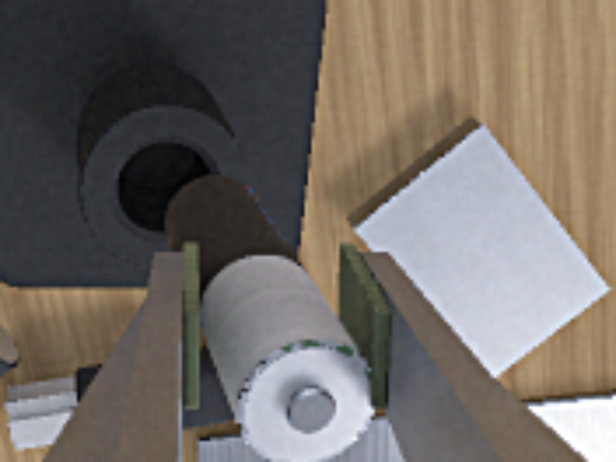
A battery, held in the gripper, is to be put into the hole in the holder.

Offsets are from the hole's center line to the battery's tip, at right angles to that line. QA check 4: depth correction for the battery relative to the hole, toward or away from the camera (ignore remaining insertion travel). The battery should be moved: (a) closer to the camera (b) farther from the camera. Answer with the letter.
b

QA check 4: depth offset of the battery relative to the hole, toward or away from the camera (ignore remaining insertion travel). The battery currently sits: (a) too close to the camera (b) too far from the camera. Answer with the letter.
a

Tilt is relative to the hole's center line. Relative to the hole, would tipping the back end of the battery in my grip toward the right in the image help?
No

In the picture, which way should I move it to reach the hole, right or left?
left

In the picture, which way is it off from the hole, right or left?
right

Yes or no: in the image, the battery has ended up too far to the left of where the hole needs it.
No
